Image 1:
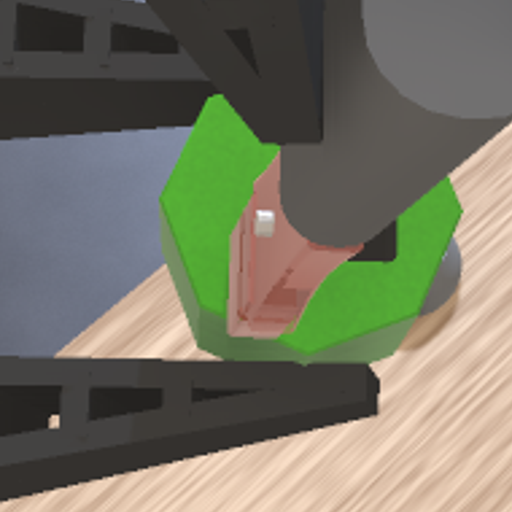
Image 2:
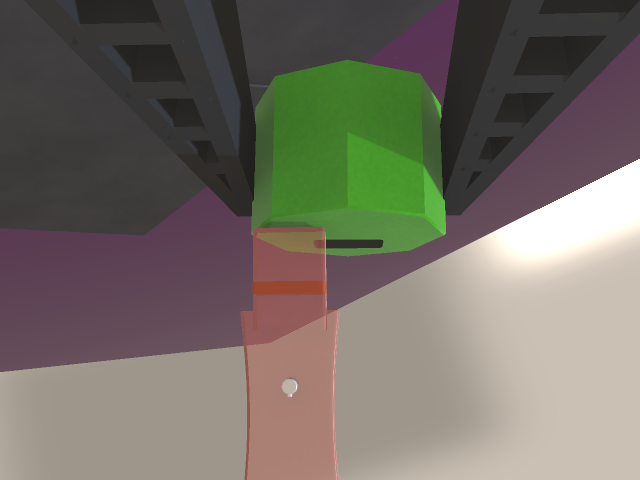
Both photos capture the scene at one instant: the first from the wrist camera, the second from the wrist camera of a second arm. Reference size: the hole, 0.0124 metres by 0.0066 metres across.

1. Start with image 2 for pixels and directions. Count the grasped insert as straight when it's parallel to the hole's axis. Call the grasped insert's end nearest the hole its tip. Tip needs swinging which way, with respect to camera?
Away from the camera.
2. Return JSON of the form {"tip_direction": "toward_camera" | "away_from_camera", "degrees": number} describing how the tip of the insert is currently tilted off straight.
{"tip_direction": "toward_camera", "degrees": 6}
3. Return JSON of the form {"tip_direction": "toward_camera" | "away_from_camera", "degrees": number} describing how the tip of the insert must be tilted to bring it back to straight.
{"tip_direction": "away_from_camera", "degrees": 6}
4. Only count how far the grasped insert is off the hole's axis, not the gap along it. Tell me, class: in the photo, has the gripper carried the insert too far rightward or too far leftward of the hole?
It has carried it too far leftward.
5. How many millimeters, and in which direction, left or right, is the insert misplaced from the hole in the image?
10.0 mm, left
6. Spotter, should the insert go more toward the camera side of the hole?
No
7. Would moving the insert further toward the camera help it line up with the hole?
No
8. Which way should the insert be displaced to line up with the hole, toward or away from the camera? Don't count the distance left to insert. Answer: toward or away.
away
